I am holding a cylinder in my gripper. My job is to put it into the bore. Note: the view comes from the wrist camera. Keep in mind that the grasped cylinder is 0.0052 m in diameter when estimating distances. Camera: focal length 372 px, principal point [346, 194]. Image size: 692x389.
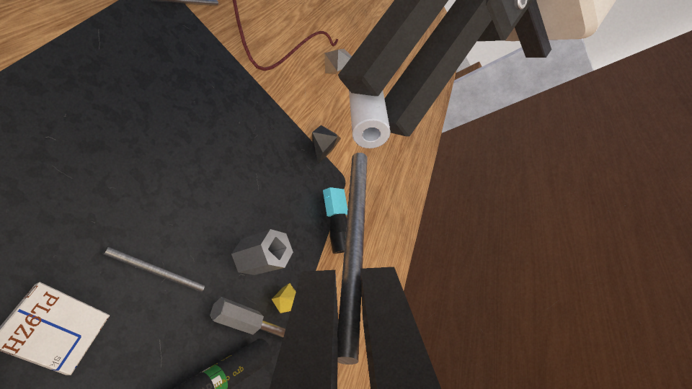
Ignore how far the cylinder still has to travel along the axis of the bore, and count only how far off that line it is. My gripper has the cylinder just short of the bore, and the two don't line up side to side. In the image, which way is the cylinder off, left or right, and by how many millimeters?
Left, 4.7 mm
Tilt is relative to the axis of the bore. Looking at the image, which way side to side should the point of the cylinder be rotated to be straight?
Left
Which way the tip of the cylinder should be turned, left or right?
It should be turned to the left.
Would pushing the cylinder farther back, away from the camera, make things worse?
Yes
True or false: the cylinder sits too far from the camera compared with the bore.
True
